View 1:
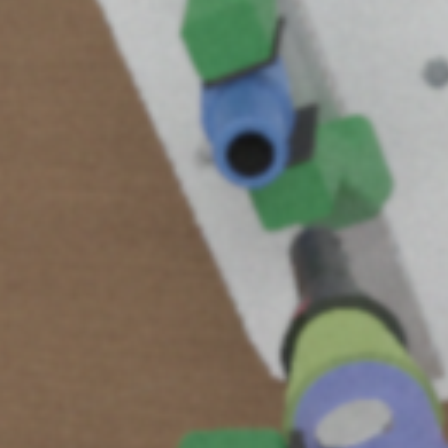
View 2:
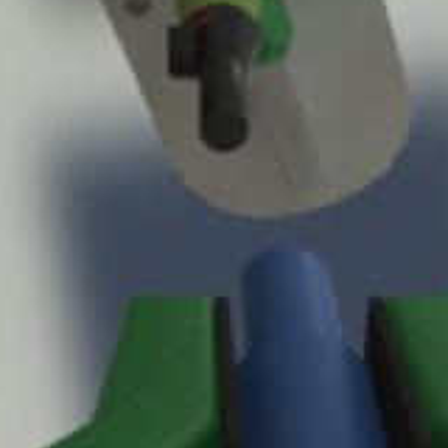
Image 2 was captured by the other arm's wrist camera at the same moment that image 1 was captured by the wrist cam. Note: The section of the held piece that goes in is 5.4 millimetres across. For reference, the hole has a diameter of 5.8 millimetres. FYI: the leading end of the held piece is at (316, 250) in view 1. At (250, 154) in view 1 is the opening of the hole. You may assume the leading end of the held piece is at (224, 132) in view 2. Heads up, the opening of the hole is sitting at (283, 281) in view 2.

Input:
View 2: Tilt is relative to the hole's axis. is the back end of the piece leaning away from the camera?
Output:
no

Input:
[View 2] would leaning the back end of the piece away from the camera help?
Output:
yes

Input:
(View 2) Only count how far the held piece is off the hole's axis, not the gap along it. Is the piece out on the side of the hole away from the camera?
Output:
No

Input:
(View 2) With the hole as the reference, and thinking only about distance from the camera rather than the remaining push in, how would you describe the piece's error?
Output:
Closer to the camera than the target
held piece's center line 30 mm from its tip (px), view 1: (355, 397)
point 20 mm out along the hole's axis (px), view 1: (256, 221)
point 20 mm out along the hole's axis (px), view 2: (266, 170)
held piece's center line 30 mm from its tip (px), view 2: (218, 16)
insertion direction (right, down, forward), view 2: [0.00, 0.51, -0.86]
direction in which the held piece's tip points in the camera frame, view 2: [-0.02, 0.54, -0.84]
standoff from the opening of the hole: 20.8 mm
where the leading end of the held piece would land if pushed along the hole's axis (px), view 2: (233, 242)
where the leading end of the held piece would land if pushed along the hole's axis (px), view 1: (301, 177)

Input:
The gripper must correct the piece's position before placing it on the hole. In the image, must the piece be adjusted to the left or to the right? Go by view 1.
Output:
To the left

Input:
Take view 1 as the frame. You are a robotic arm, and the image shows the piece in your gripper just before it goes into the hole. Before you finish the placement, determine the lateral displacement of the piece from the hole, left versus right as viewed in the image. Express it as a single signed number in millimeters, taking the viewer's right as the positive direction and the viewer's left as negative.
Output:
+5.3 mm
